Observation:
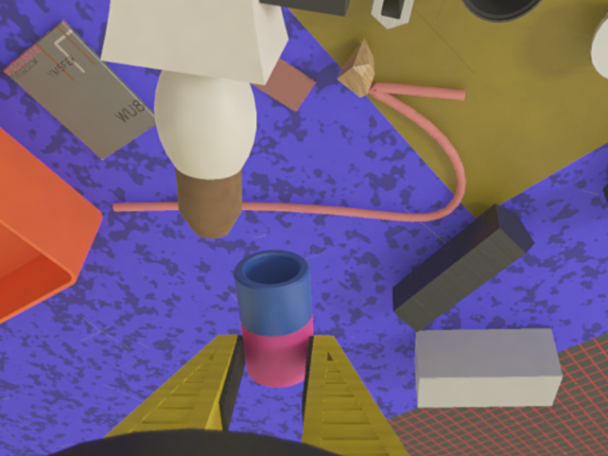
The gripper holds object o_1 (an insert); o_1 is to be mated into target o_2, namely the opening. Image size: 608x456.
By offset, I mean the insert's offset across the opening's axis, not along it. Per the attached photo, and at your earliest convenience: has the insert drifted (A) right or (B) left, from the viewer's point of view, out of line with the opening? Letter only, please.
B

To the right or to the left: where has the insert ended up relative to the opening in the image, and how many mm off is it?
To the left, 9.5 mm

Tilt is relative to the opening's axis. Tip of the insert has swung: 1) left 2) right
1

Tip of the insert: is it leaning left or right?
Left.

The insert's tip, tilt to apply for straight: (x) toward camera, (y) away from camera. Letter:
x

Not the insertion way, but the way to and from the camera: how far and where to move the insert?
3.8 mm farther from the camera

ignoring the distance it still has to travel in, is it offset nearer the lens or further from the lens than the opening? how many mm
nearer the lens, 3.8 mm

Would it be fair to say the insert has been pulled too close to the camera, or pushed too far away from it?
pulled
